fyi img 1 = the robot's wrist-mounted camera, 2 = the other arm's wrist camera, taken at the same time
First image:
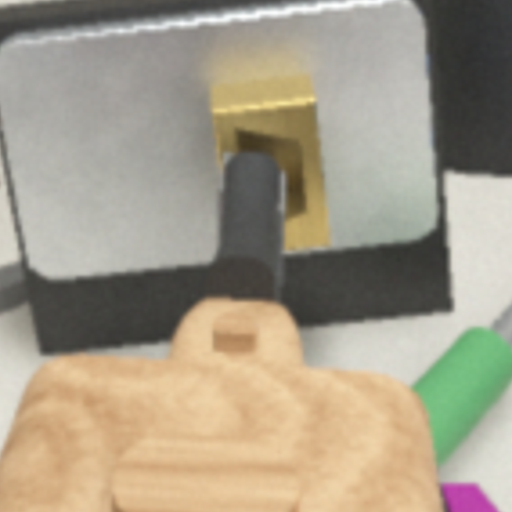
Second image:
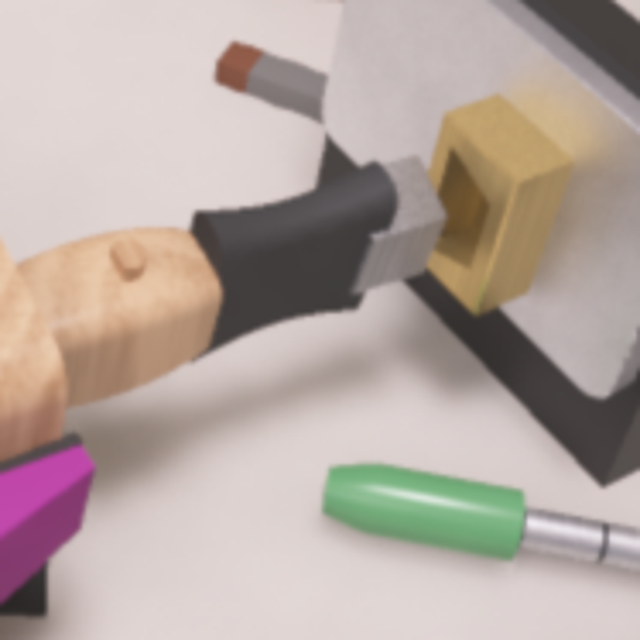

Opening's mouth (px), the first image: (272,180)
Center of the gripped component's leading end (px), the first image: (254,205)
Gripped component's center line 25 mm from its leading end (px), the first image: (246,293)
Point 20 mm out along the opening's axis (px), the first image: (279,242)
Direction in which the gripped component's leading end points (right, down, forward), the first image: [0.09, -0.30, 0.95]
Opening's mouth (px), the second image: (458,216)
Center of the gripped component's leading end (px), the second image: (419,221)
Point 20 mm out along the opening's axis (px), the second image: (352,258)
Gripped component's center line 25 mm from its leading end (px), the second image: (277,264)
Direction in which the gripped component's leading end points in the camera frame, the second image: [0.89, -0.27, 0.36]
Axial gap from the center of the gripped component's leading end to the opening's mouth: 4.2 mm
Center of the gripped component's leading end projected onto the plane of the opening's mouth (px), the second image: (441,212)
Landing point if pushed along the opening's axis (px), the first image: (253,193)
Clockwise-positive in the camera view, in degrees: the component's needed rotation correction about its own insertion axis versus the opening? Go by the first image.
-7°
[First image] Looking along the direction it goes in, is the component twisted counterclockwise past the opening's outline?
No.
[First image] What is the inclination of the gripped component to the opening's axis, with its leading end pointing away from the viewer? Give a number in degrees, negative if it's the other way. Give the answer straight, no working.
0
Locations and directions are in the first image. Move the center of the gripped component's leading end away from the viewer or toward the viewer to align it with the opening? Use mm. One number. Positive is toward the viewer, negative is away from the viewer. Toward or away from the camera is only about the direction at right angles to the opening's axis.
+2.1
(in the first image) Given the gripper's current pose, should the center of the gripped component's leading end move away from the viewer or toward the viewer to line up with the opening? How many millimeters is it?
2.1 mm toward
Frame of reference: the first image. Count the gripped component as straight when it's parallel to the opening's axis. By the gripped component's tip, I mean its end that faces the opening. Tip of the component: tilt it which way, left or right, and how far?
5° to the left
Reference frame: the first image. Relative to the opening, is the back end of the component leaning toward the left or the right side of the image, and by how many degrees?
Toward the left side, 5 degrees
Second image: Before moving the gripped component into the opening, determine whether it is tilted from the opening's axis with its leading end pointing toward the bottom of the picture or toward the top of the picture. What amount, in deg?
4° down
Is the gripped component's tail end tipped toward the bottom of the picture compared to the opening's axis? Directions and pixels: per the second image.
No
